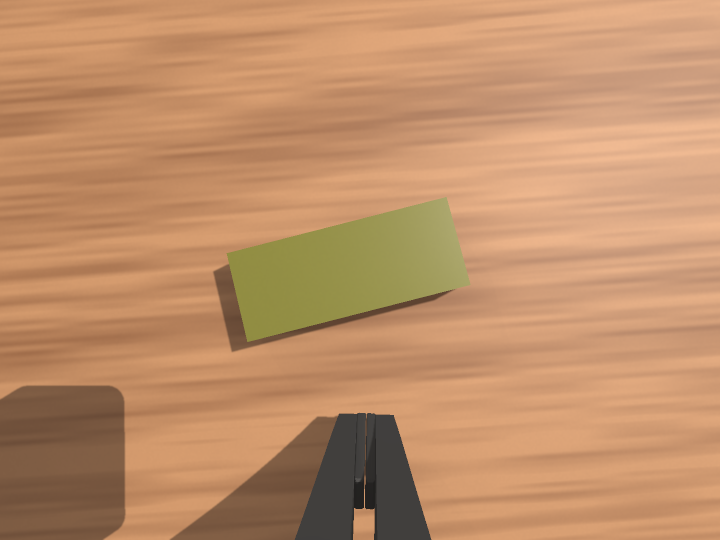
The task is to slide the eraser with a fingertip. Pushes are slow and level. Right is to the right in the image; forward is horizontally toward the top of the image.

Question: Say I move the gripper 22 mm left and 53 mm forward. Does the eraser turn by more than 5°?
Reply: Yes.

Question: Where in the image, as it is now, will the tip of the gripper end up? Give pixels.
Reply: (278, 209)

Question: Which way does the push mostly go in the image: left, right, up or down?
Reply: up

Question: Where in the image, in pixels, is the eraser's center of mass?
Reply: (348, 270)

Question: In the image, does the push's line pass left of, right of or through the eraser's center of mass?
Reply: Left of it

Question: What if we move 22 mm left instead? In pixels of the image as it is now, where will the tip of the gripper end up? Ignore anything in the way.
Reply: (277, 425)

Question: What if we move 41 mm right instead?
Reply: (537, 426)

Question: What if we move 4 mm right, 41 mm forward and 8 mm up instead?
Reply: (384, 256)
